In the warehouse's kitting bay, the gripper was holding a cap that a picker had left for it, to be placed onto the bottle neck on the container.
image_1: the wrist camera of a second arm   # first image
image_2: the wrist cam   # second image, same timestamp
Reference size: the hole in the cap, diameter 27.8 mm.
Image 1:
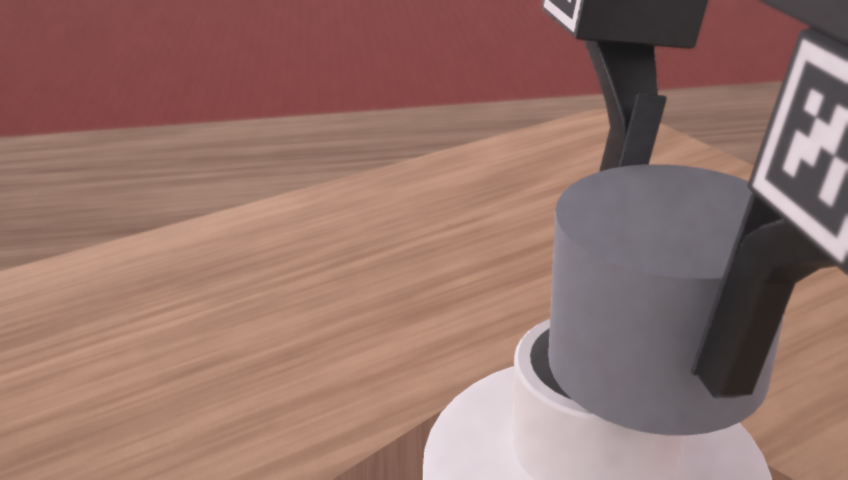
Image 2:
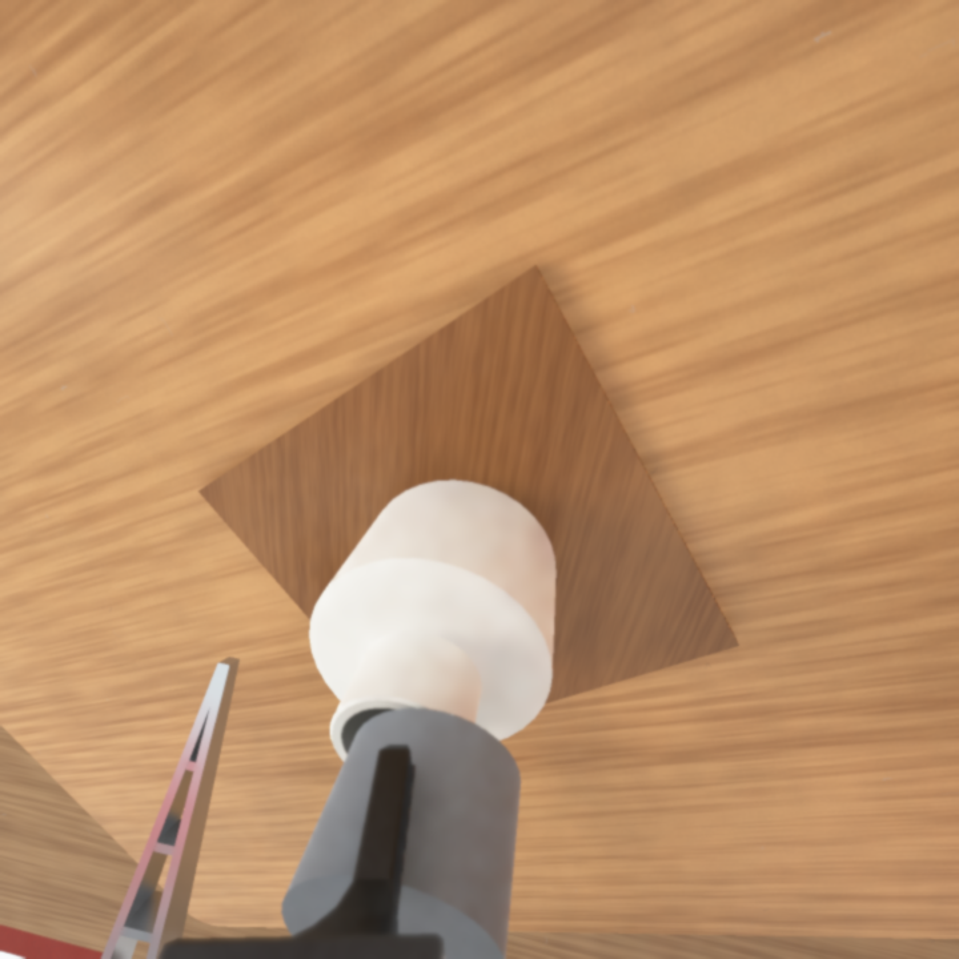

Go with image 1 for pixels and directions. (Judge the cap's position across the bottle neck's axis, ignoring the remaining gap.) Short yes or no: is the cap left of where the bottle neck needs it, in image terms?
No

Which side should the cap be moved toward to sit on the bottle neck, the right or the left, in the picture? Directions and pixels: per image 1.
left
